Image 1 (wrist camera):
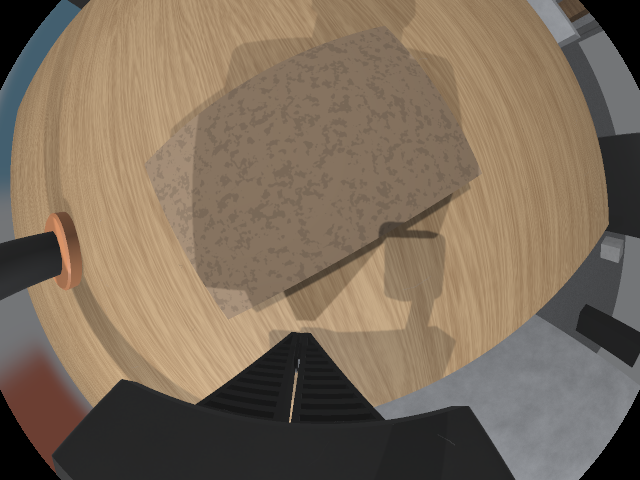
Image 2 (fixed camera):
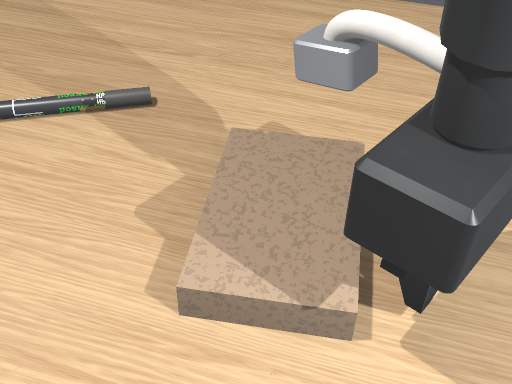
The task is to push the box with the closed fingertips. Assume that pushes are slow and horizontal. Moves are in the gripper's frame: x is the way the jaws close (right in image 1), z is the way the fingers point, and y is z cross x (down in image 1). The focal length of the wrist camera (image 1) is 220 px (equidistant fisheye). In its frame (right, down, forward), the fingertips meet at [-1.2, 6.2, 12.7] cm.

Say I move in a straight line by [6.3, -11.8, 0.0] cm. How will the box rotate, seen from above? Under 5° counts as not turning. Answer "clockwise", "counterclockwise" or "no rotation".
counterclockwise

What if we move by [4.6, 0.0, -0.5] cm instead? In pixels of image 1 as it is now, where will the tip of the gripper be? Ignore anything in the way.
[376, 343]

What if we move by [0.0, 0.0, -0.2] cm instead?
[300, 341]

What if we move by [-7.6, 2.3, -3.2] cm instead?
[180, 379]
